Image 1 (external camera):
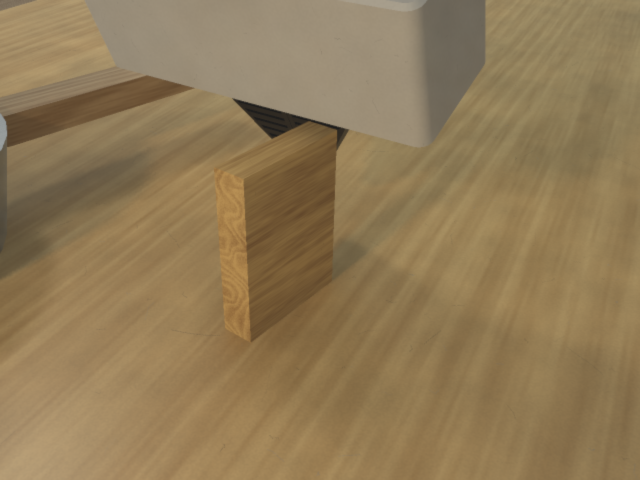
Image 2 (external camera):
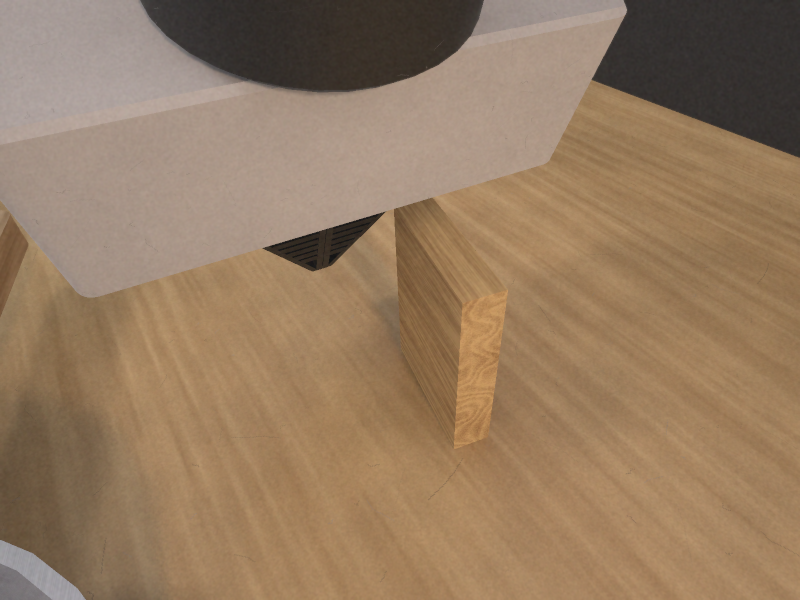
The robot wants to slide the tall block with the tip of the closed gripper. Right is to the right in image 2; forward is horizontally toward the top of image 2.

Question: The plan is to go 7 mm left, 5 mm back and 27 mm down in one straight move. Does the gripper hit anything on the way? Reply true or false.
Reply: true
